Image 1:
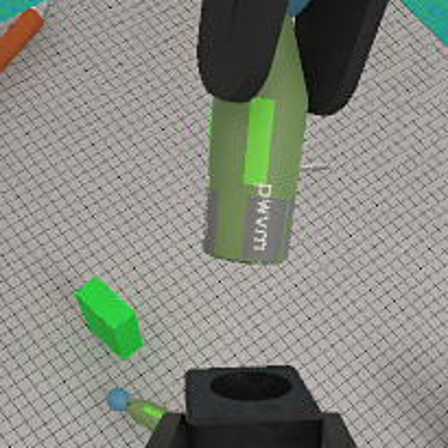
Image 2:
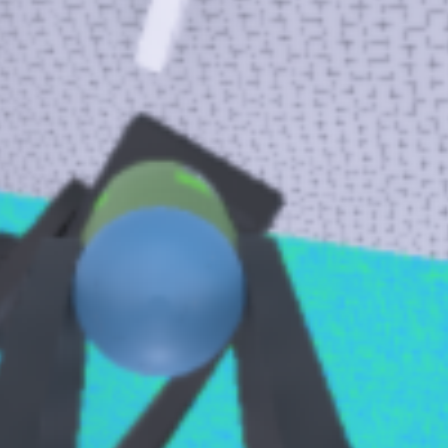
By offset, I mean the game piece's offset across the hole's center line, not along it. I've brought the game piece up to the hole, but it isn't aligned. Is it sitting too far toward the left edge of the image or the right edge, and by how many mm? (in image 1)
The left edge, 1.3 mm

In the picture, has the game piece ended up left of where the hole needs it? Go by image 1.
Yes

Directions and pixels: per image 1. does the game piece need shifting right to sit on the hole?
yes

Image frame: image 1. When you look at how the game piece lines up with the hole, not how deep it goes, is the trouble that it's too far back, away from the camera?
Yes

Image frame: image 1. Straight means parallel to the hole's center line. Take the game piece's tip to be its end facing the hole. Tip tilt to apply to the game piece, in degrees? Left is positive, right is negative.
-6°

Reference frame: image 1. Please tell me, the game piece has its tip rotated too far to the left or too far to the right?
Too far to the left.
